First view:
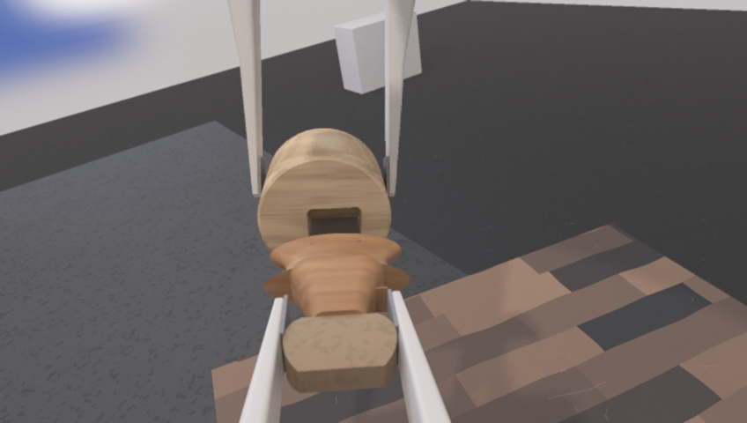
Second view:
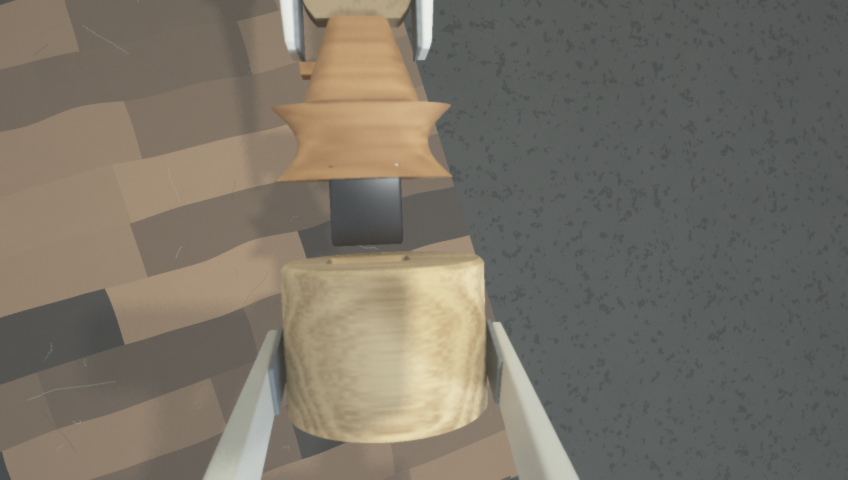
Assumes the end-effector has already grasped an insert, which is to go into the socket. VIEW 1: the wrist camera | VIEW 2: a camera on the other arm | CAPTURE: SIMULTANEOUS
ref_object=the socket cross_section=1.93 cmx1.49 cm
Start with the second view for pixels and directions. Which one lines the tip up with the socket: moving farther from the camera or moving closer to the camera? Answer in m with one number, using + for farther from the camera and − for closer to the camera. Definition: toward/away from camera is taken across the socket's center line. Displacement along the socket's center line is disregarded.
0.0000
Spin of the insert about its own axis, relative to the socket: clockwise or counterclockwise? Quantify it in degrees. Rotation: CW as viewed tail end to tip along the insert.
0°
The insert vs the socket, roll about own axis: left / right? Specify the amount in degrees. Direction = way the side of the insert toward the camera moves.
0°
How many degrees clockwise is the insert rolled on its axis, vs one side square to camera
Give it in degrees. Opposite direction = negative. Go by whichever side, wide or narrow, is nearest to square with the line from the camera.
0
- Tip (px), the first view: [335, 232]
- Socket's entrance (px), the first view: [335, 227]
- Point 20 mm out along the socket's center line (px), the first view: [336, 254]
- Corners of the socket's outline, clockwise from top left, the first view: [307, 210], [360, 208], [361, 243], [310, 246]
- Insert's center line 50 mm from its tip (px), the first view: [339, 318]
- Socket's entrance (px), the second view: [368, 259]
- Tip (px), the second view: [367, 243]
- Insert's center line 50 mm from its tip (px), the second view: [358, 36]
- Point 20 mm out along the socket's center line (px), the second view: [364, 178]
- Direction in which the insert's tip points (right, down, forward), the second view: [0.04, 1.00, 0.08]
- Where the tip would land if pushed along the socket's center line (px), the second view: [368, 259]
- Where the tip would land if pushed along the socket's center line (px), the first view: [335, 227]
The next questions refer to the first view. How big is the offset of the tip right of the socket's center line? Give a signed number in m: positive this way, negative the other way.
0.0000
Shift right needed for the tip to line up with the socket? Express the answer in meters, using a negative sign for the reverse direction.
0.0000
